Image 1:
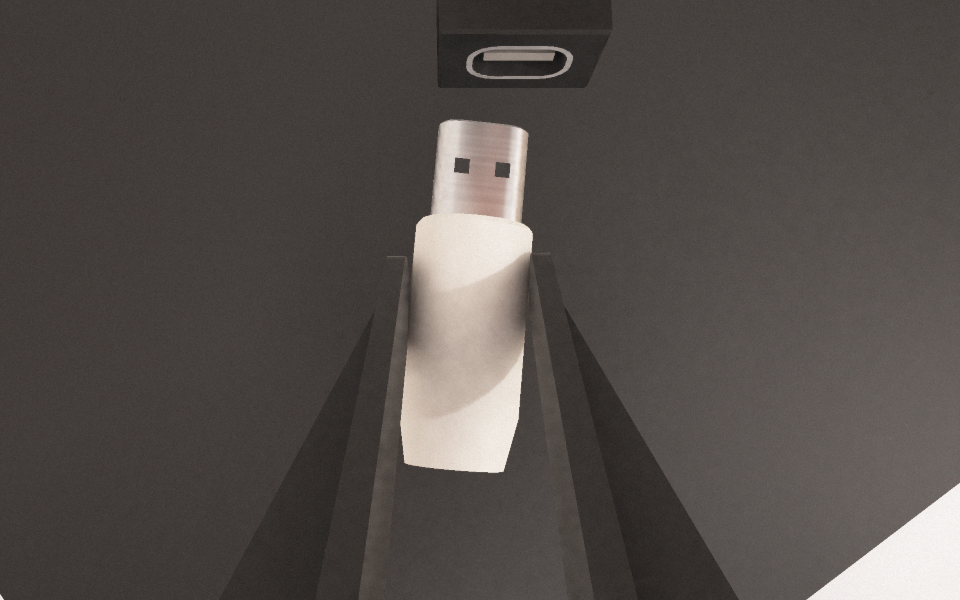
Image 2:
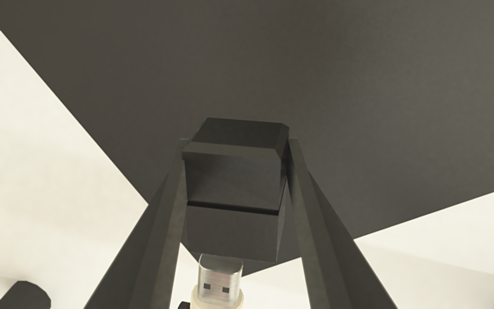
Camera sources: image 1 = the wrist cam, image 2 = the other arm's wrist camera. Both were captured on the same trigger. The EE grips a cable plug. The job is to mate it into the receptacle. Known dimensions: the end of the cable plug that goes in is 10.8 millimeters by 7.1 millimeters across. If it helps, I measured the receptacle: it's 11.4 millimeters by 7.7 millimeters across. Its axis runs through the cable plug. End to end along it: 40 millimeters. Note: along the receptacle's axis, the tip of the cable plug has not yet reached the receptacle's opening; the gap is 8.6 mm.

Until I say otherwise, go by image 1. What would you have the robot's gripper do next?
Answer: Tilt the cable plug's tail end 6 deg to the right, pivoting on its leading end. Roll it 2 deg anticlockwise, as seen from its tail end. Shift the cable plug 5 mm to the right. Then guide it straight in.
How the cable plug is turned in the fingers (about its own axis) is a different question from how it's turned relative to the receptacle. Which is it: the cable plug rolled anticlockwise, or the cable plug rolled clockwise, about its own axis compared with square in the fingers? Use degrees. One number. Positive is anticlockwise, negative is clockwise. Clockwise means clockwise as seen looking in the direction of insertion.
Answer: -5
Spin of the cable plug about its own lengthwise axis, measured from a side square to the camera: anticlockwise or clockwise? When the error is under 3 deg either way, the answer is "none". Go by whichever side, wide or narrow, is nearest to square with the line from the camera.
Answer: Clockwise
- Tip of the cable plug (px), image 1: (483, 131)
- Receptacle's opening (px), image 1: (519, 63)
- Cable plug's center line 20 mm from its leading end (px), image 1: (469, 294)
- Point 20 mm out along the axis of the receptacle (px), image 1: (524, 222)
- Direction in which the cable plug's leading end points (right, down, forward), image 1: [0.09, -0.99, 0.12]
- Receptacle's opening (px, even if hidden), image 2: (238, 236)
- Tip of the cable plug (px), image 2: (221, 261)
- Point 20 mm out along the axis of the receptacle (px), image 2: (239, 299)
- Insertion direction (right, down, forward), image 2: [0.00, -0.89, -0.46]
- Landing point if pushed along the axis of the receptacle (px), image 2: (220, 233)
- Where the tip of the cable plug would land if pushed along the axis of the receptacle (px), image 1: (481, 63)
